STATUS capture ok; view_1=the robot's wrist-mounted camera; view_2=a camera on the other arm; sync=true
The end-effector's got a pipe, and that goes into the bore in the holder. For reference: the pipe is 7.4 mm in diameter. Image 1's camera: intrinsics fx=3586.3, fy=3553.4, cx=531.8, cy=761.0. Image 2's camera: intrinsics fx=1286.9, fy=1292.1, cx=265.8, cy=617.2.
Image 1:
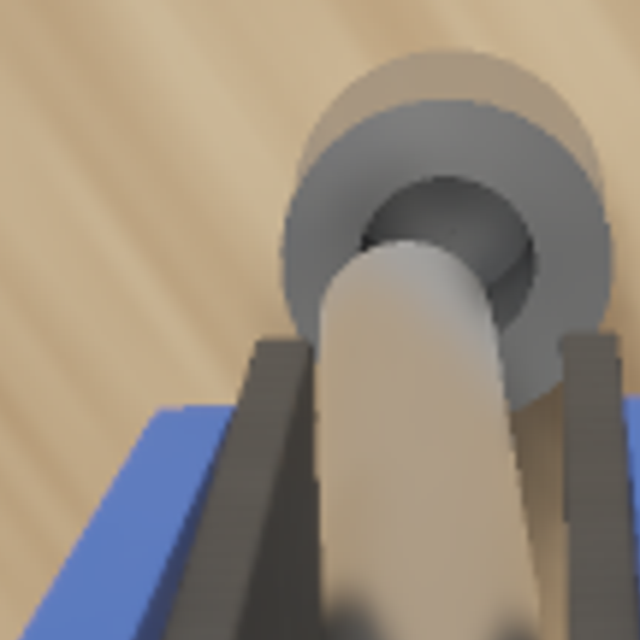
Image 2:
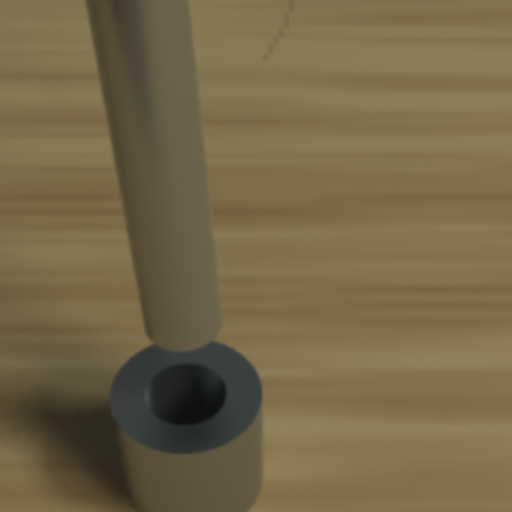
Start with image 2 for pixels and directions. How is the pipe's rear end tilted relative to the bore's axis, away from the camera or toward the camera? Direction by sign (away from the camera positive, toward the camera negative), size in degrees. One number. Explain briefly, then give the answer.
If it were straight, the pipe would be seen about 45° from end-on
It's seen about 44° from end-on
Its rear end leans 45 - 44 = 1° toward the camera, so its tip points away from the camera
=> -1

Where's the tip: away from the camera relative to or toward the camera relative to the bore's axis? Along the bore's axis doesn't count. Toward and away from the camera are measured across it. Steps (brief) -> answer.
Image 2: tip at (183, 321), bore at (186, 394)
Image 1: tip at (405, 326), bore at (447, 264)
Let g be the gap along the axis, d the offset away from image 2's camera, and s the offset to the right in image 2
s ≈ 0.3 mm
In image 2 it looks 6.6 mm out along the axis: 0.67 g + 0.75 d = 6.6
In image 1 it looks -1.6 mm across the axis (right is positive): -0.74 d - 0.67 s = -1.6
Solving: g = 7.7 mm, d = 1.9 mm
=> Away

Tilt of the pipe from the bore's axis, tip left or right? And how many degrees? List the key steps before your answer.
Tip at (183, 321)
30 mm back along its center line: (141, 30)
If it were straight, that would be at (158, 24)
The difference has a component of 16.7 px left
At about 13.71 px/mm, that's 16.7 / 13.71 = 1.2 mm
Its rear end leans asin(1.2 / 30) = 2° that way, so its tip points right
=> Right, 2°
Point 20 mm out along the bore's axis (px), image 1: (441, 378)
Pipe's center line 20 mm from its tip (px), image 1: (416, 464)
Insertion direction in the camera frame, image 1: [-0.01, -0.36, 0.93]
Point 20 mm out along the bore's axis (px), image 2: (171, 233)
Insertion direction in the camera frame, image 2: [0.01, 0.53, 0.85]
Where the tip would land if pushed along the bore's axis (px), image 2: (188, 379)
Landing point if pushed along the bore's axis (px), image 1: (409, 283)
